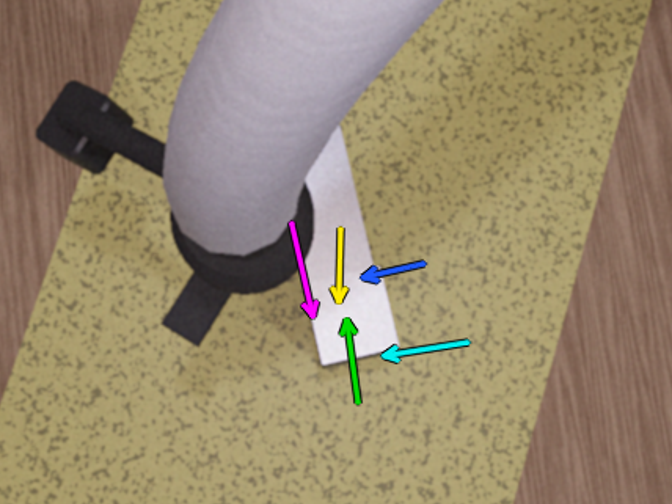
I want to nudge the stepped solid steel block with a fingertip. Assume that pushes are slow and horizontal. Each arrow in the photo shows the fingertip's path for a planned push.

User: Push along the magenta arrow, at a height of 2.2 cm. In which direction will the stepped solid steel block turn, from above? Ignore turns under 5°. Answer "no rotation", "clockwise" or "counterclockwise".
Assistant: counterclockwise
